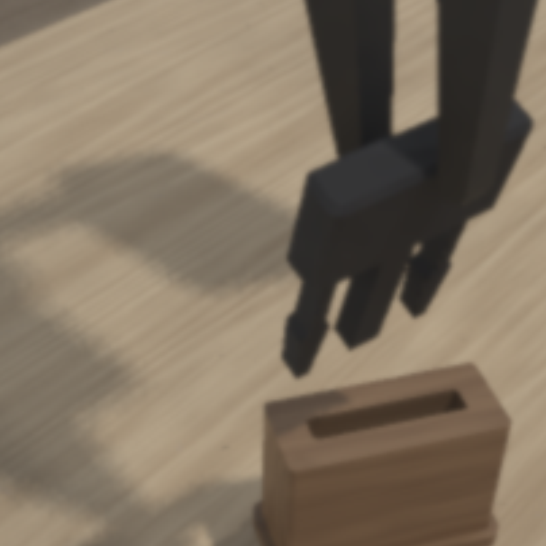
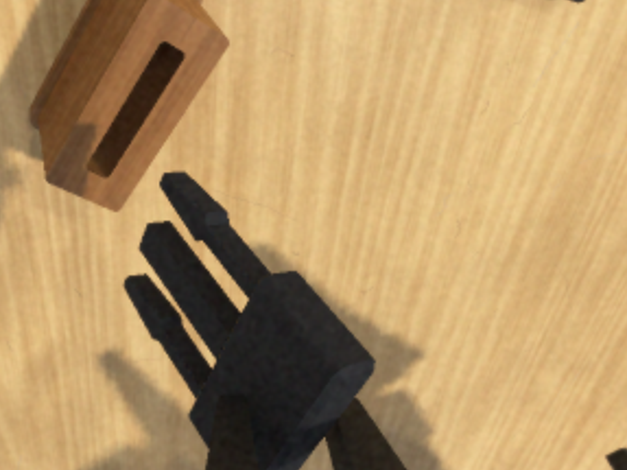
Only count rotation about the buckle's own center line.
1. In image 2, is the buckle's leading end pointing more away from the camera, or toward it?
away

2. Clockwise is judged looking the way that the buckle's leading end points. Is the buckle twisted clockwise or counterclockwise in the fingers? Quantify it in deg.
18.8 degrees clockwise

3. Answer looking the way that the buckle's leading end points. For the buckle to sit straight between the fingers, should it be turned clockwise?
no

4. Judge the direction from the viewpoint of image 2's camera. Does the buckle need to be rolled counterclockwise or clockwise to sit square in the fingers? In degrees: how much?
18.8 degrees counterclockwise

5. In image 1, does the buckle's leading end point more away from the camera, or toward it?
away
